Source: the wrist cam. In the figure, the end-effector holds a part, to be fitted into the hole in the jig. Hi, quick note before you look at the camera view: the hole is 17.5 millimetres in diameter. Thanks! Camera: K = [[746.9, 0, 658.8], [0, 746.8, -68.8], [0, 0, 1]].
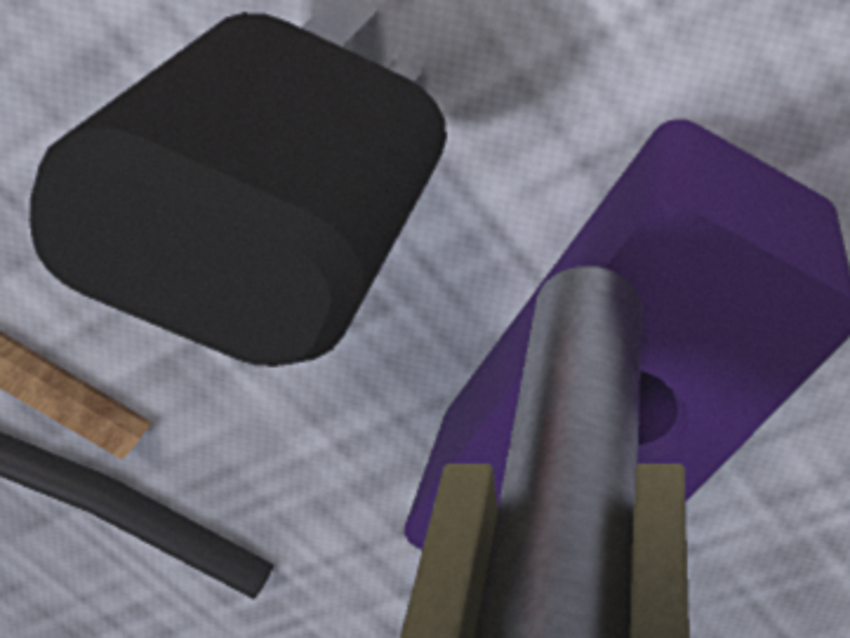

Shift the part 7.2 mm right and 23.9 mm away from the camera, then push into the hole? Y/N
No. Tilt the part's rear end 4.0 degrees left, pivoting on its leading end. Then make that move, and push it straight in.
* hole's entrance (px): (621, 416)
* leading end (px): (589, 307)
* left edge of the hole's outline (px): (566, 407)
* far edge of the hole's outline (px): (615, 455)
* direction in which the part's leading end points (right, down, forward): [0.00, -0.37, 0.93]
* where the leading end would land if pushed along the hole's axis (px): (592, 292)
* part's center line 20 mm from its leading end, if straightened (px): (562, 445)
